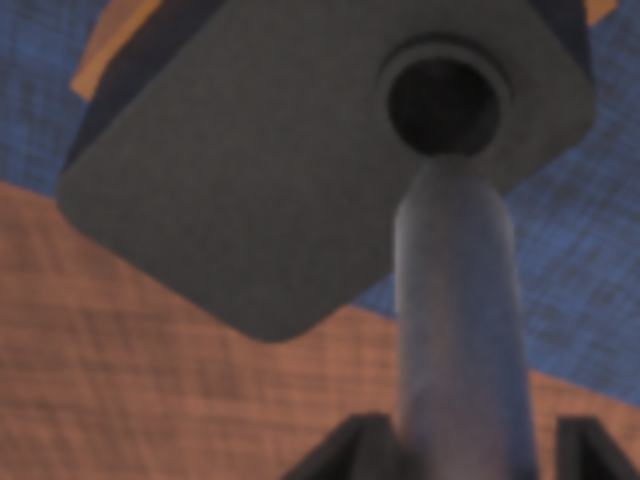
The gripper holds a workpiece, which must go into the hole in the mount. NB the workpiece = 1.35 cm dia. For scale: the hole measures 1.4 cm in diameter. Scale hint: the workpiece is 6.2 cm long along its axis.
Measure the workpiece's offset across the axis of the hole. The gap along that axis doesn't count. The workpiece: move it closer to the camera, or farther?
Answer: Closer
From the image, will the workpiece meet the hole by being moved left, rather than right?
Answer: Yes
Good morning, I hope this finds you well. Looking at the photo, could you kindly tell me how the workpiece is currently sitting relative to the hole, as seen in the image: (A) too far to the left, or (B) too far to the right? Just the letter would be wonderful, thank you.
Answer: B
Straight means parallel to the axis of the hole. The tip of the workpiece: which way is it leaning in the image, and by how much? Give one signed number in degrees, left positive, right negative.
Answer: 4°
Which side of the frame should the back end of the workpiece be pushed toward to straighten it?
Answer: Left
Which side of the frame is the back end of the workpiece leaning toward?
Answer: Right
